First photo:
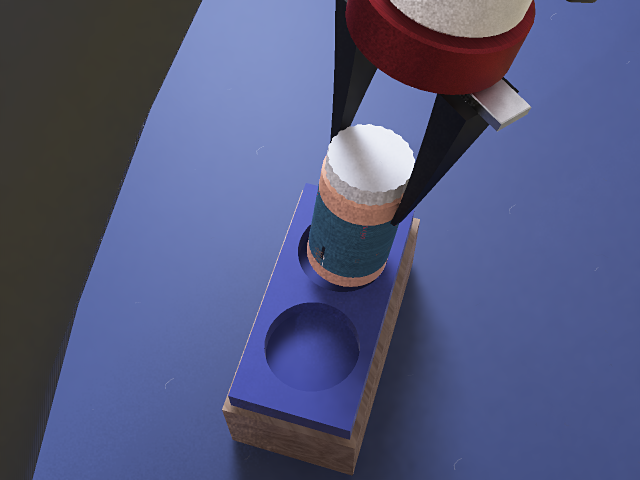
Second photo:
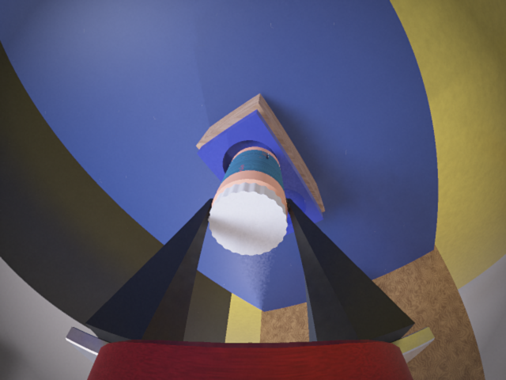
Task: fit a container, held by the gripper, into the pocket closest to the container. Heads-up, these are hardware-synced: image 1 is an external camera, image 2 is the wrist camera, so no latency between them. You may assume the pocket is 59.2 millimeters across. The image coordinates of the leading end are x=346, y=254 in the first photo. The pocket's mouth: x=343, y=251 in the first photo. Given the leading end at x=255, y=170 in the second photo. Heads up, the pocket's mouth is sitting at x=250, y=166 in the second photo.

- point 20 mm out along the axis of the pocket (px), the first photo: x=343, y=236
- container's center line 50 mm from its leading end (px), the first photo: x=358, y=207
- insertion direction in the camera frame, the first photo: [0.01, 0.48, 0.88]
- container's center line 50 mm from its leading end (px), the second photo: x=252, y=192
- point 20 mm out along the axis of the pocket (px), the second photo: x=248, y=176
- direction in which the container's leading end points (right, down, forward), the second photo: [0.07, -0.44, 0.89]
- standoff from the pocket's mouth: 6.3 mm
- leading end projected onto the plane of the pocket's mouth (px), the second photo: x=255, y=167
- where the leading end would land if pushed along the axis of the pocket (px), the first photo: x=346, y=258
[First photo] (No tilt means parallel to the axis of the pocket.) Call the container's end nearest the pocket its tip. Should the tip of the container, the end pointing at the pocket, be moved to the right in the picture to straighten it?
Yes
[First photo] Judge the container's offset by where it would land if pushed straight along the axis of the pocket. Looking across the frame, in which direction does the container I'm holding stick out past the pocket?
To the right.
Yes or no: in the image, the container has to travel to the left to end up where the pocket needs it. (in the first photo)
Yes
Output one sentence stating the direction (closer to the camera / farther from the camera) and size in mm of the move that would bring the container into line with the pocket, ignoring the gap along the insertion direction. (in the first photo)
Move it 5.5 mm farther from the camera.
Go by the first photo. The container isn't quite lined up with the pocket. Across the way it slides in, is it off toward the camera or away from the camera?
toward
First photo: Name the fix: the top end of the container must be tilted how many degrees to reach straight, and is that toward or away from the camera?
6 degrees toward the camera
